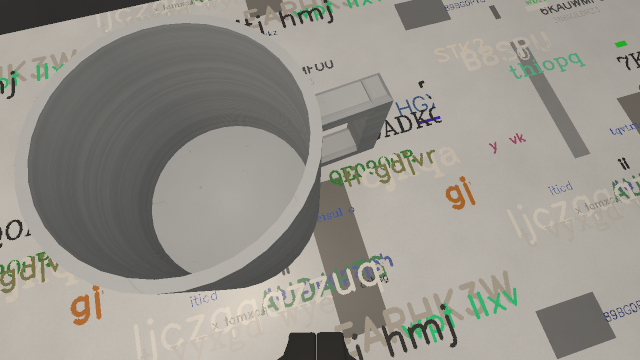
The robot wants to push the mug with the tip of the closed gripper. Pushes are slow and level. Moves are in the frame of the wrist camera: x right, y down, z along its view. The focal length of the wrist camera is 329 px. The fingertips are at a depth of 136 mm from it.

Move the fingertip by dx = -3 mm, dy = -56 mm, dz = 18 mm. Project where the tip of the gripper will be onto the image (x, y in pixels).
[310, 214]

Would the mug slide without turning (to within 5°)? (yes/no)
no

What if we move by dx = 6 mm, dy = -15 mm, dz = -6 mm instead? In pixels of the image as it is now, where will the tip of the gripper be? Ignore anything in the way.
[332, 326]
